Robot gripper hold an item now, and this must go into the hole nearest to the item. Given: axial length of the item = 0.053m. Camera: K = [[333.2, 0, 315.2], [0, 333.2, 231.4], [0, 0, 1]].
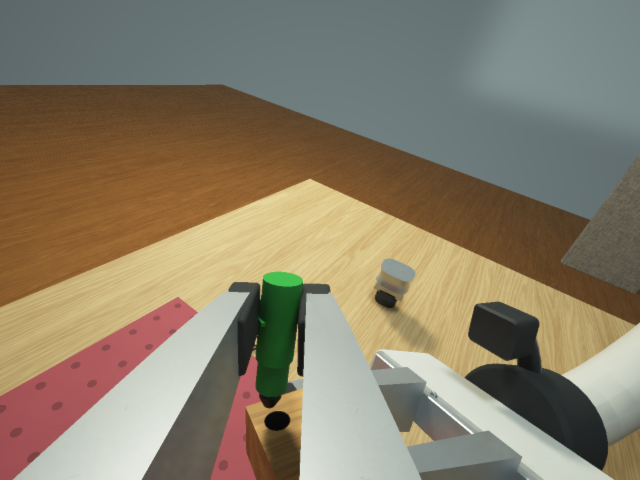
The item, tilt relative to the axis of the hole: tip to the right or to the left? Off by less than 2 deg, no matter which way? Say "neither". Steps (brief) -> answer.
Tip at [269, 403]
50 mm back along its center line: [282, 285]
If it were straight, that would be at [269, 284]
The difference has a component of 13.4 px to the right
At about 2.77 px/mm, that's 13.4 / 2.77 = 4.8 mm
Its tail end leans asin(4.8 / 50) = 6° that way, so its tip points to the left
Final answer: left

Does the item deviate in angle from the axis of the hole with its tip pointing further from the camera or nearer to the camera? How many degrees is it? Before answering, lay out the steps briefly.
Tip at [269, 403]
50 mm back along its center line: [282, 285]
If it were straight, that would be at [269, 284]
The difference has a component of 0.8 px nearer to the camera
At about 1.0 px/mm, that's 0.8 / 1.0 = 0.8 mm
Its tail end leans asin(0.8 / 50) = 1° that way, so its tip points further from the camera
Final answer: 1 deg further

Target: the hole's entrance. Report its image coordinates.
[277, 420]

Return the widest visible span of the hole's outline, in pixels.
25

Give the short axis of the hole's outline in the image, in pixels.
19

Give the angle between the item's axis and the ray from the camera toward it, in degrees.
50

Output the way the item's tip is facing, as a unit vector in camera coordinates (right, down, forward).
[-0.12, 0.97, 0.21]

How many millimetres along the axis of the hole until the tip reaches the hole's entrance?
7.5 mm

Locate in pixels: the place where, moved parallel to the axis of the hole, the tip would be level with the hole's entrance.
[269, 420]
